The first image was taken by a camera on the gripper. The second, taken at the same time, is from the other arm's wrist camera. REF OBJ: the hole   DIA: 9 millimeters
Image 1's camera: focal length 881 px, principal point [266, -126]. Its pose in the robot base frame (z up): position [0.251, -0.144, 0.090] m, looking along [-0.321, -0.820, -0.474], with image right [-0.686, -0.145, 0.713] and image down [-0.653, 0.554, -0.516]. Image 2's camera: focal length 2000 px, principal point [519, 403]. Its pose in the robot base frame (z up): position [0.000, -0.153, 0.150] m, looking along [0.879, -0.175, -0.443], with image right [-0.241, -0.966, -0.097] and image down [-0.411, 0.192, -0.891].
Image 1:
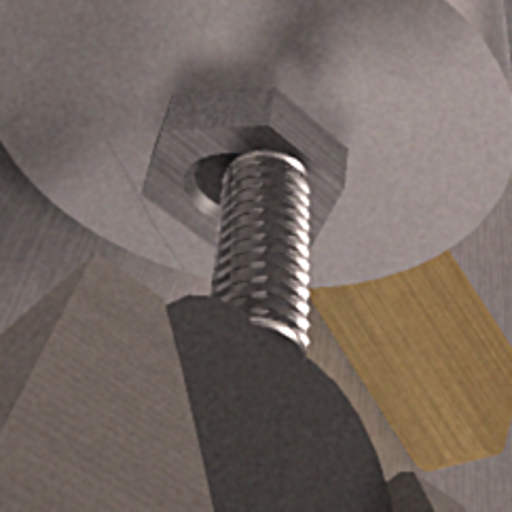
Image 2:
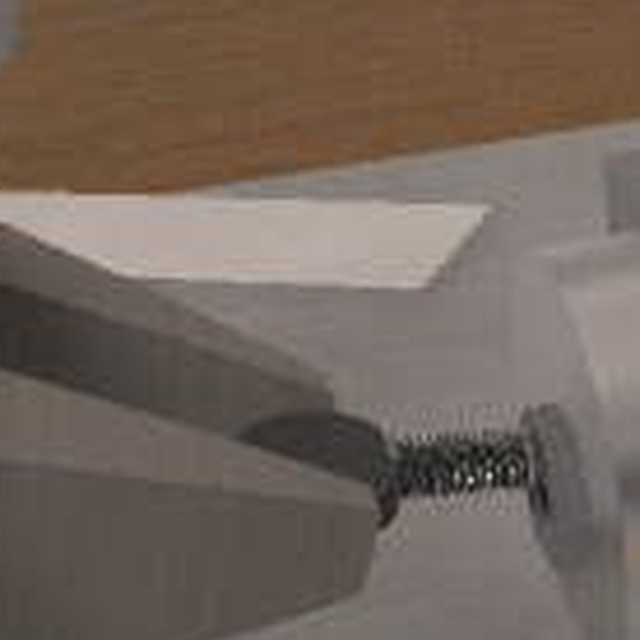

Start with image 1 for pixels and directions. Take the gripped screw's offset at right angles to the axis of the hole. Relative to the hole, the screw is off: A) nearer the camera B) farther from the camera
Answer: A
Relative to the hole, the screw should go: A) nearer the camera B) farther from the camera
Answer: B
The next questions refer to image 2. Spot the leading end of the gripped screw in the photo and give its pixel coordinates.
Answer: [526, 458]
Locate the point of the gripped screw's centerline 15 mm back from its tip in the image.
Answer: [402, 468]
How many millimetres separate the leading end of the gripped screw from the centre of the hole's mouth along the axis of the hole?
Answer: 0.9 mm
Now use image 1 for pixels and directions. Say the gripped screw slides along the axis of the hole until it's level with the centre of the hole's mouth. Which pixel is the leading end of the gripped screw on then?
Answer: [268, 170]
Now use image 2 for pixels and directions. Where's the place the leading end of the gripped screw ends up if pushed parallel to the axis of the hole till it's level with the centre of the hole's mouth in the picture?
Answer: [533, 456]
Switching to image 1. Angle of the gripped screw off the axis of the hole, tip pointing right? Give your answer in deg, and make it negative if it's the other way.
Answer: -4
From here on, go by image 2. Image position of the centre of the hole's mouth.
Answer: [538, 491]
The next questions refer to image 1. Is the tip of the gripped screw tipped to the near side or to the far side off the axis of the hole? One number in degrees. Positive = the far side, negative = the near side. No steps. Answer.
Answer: 6
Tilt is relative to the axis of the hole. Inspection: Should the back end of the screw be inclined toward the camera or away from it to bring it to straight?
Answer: The back end should be inclined 6° away from the camera.
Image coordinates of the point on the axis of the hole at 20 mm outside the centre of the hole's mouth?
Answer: [194, 415]
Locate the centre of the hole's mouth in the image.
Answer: [239, 191]
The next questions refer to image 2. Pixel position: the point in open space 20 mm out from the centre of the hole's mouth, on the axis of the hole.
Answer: [375, 524]
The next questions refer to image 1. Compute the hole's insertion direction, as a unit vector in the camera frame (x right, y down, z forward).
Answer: [0.14, -0.55, 0.82]
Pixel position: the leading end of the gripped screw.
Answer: [267, 179]
